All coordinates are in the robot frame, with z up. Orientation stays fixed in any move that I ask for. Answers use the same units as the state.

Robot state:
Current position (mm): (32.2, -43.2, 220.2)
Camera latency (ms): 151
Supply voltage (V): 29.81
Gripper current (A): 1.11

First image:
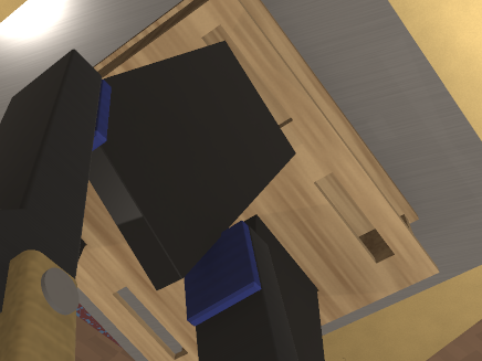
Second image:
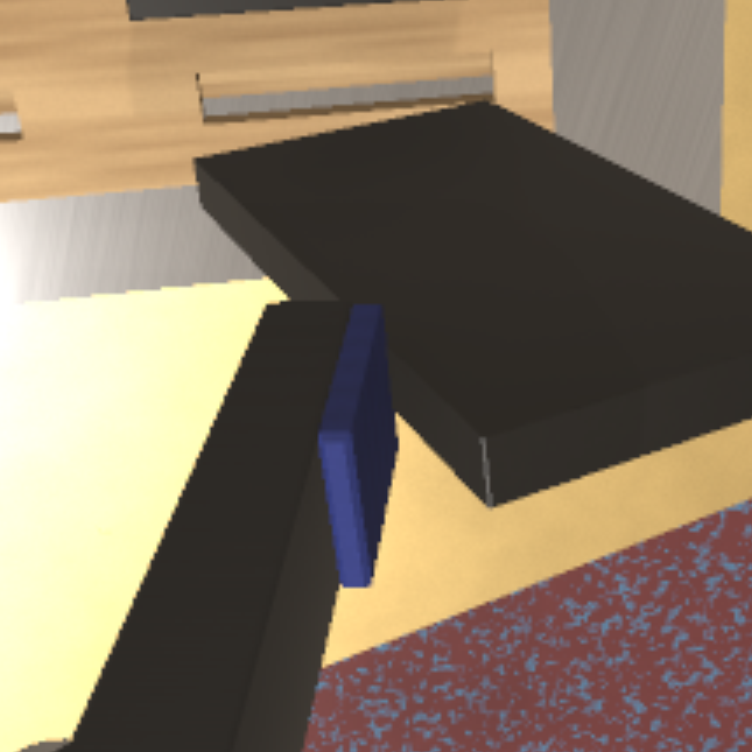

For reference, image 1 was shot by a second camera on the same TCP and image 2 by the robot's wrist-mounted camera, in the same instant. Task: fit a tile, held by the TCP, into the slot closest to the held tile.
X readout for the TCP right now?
32.2
